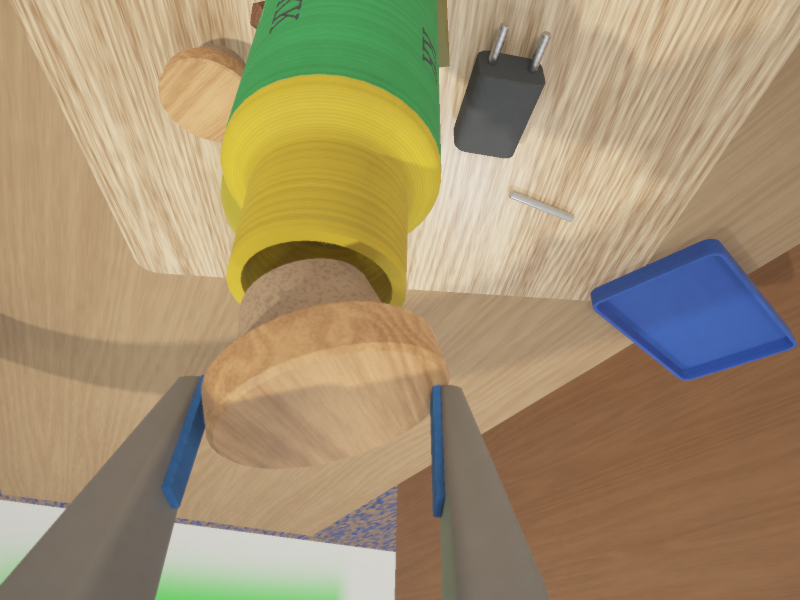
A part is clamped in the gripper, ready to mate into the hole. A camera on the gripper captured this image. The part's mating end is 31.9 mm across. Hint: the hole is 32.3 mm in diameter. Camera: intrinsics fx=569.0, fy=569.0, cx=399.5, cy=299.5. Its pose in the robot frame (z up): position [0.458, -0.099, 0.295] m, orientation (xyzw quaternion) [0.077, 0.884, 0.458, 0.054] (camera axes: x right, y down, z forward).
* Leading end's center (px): (306, 302)
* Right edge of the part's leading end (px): (368, 295)
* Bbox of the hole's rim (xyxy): [240, 240, 392, 330]
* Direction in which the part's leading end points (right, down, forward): [-0.29, -0.78, 0.56]
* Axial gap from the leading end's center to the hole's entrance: 4.3 mm
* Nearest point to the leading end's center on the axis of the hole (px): (315, 306)
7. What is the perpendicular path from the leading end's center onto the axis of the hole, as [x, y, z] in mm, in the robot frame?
[-1.2, 2.0, 0.0]
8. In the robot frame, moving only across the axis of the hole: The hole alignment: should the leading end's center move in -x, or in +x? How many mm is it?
-x, 1.2 mm
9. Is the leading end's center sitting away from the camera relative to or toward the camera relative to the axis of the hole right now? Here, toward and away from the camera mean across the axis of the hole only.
Toward
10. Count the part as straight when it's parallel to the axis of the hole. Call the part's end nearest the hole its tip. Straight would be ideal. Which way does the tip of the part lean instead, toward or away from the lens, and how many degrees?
Away from the lens, 4°
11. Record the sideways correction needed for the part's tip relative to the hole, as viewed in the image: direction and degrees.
Right, 18°
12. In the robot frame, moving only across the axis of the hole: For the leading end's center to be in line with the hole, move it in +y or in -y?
+y
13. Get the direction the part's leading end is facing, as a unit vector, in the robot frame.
[0.31, -0.05, -0.95]
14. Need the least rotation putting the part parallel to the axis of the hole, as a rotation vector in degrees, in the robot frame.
[3, 18, 0]
